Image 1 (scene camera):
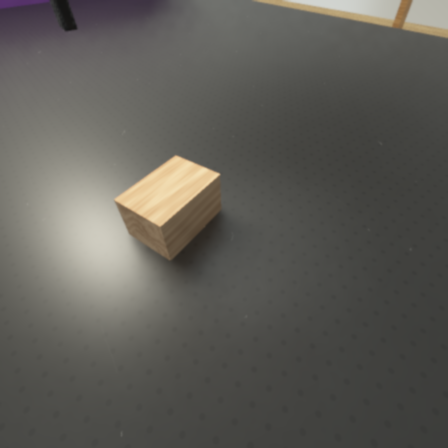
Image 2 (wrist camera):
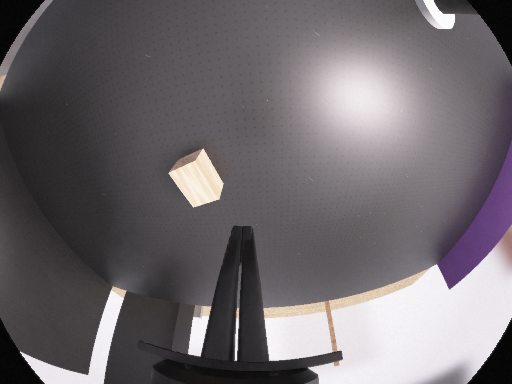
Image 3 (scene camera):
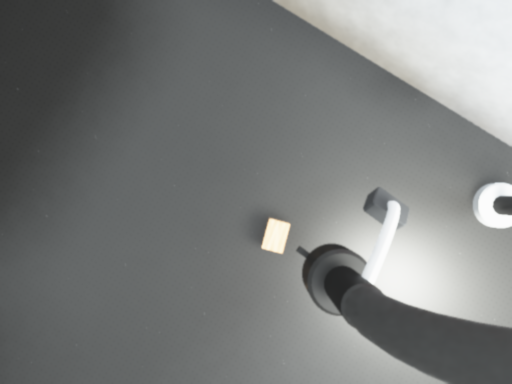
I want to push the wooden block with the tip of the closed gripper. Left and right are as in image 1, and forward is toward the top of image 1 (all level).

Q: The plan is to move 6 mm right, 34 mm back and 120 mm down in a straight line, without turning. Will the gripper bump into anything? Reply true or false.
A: true
